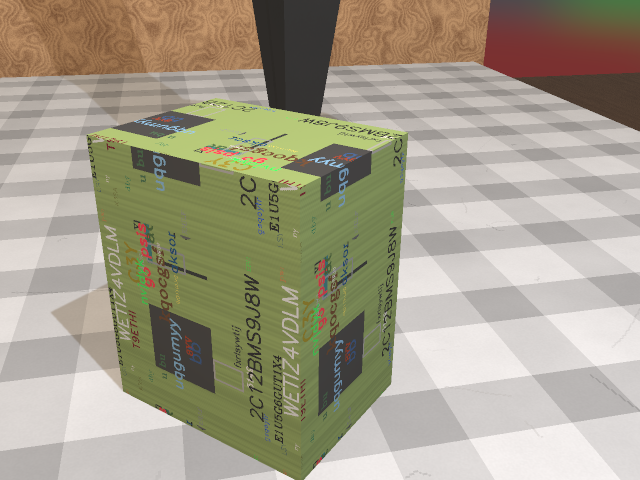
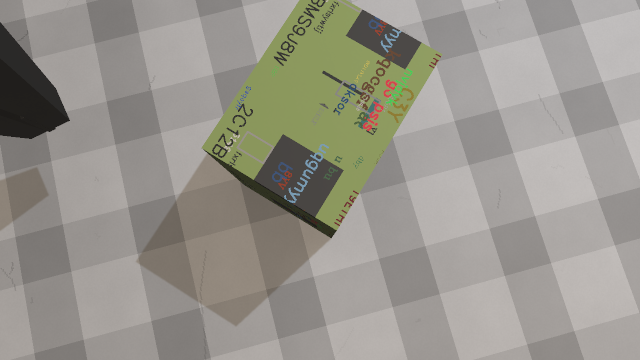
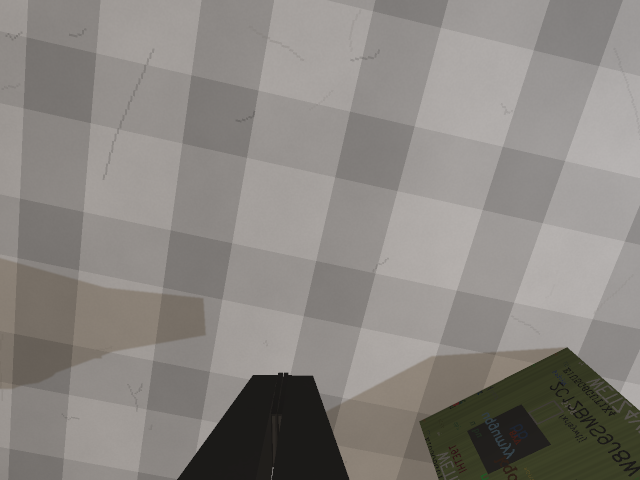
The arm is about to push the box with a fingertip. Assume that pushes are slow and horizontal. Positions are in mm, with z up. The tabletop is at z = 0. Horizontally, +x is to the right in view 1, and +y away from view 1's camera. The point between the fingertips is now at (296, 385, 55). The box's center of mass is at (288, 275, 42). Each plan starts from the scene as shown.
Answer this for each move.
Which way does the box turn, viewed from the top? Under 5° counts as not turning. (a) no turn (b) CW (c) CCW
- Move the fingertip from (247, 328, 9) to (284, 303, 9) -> b
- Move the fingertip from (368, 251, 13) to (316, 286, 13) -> c
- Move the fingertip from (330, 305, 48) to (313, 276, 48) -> b
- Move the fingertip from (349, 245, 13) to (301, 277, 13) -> c
